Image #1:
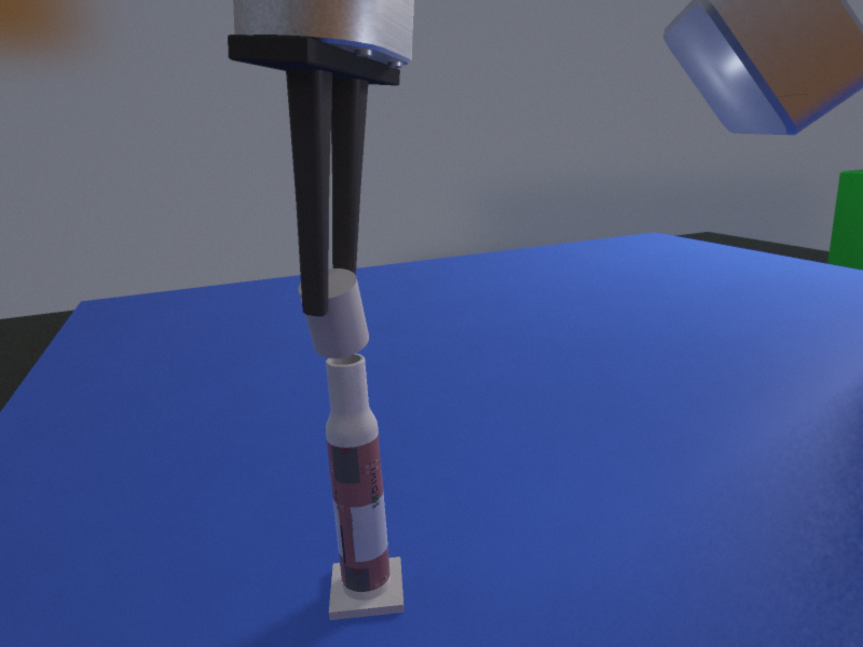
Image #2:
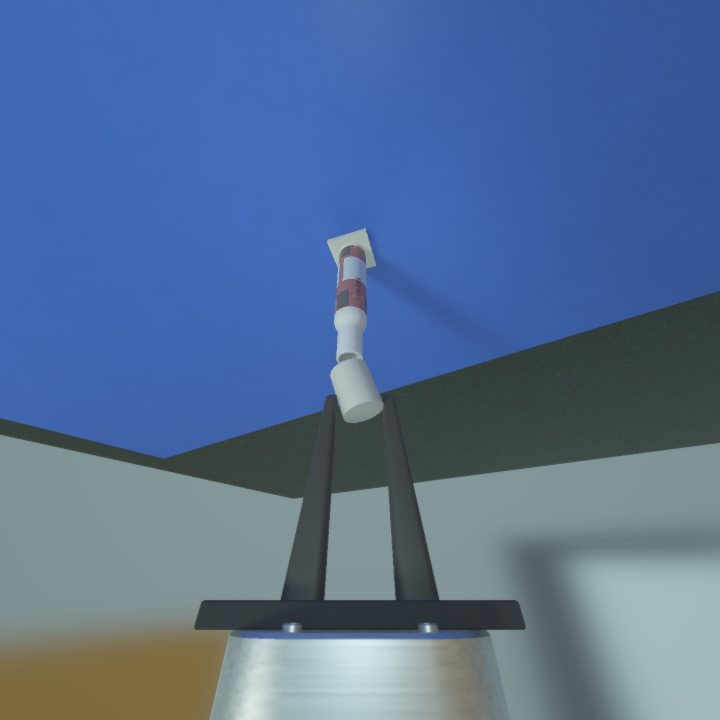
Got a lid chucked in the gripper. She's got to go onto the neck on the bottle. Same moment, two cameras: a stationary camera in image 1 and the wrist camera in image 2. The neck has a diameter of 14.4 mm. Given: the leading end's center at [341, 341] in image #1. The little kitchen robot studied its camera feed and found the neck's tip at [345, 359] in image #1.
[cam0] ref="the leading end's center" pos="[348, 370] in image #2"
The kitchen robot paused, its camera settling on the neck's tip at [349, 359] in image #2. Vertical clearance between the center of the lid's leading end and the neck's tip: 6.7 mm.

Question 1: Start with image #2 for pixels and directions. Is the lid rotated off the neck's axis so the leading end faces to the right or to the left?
left
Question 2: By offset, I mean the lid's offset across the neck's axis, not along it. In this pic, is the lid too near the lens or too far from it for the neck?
Too far
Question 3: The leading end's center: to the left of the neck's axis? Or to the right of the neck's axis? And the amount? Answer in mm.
0 mm
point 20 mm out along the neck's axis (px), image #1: [340, 307]
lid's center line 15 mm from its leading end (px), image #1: [333, 308]
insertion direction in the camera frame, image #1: [0.05, 0.96, 0.29]
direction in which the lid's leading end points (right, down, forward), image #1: [0.11, 0.82, 0.57]
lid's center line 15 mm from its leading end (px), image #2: [357, 394]
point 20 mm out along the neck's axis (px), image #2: [348, 391]
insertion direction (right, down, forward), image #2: [0.00, -0.80, 0.59]
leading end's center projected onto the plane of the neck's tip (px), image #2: [349, 360]
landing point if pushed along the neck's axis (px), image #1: [343, 359]
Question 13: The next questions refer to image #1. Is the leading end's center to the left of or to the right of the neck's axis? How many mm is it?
1 mm left
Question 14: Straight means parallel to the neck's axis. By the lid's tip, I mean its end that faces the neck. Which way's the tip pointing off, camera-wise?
Away from the camera.
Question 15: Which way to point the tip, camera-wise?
Toward the camera.
